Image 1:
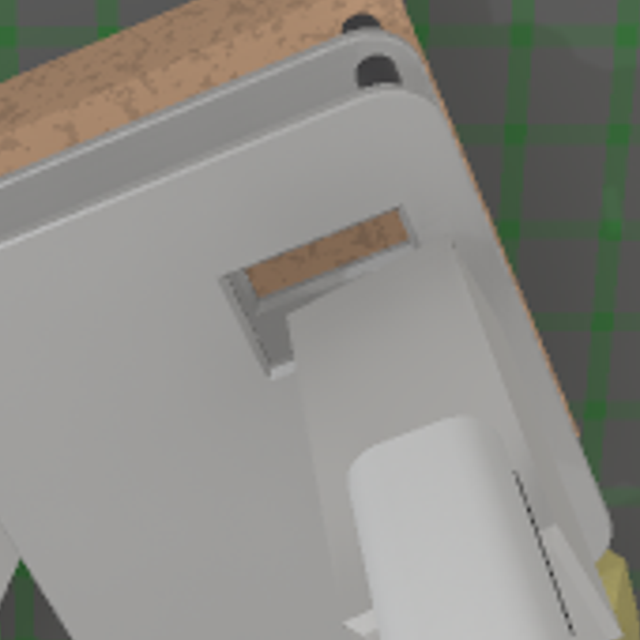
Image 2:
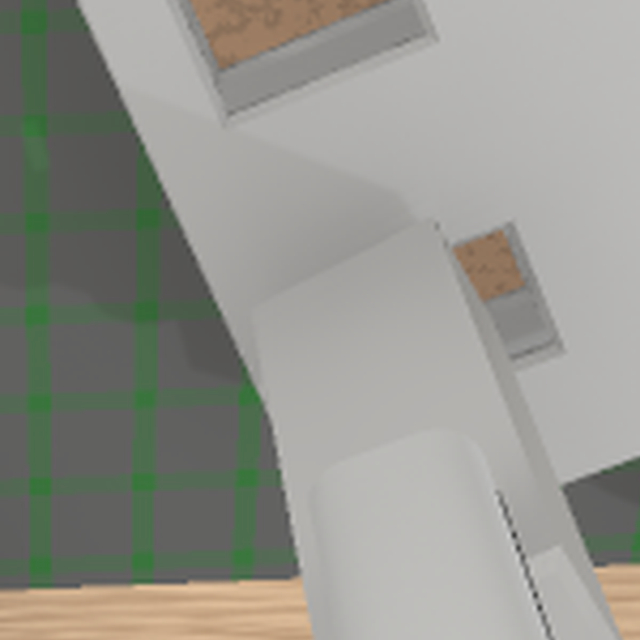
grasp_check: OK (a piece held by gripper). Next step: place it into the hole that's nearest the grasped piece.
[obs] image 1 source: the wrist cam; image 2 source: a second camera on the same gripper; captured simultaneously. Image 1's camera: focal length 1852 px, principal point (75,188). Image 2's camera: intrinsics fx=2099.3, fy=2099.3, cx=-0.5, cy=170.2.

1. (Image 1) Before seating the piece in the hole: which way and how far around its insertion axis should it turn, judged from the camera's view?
clockwise 6.4°
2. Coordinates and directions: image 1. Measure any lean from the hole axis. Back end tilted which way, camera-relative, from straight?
Toward the camera.
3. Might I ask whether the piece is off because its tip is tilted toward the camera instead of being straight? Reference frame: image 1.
No
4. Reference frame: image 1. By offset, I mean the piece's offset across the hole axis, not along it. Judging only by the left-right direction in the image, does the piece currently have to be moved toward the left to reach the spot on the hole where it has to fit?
Yes
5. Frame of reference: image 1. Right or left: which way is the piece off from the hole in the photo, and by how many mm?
Right, 5.9 mm
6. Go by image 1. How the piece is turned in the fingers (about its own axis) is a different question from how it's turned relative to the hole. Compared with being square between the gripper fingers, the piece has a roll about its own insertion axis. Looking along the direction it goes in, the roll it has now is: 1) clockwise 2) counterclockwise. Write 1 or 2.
2
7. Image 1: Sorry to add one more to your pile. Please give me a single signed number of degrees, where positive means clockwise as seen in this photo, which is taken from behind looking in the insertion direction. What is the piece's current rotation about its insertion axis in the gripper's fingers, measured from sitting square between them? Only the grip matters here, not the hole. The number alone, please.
-6.4
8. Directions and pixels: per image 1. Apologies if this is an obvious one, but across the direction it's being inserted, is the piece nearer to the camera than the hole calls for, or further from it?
further
